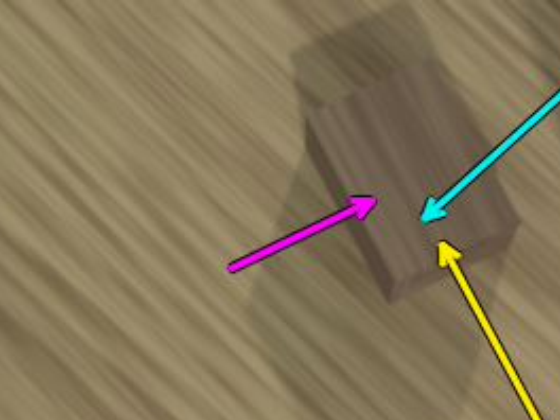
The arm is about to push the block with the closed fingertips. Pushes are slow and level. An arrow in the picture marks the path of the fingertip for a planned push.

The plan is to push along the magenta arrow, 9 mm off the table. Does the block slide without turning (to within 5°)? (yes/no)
yes
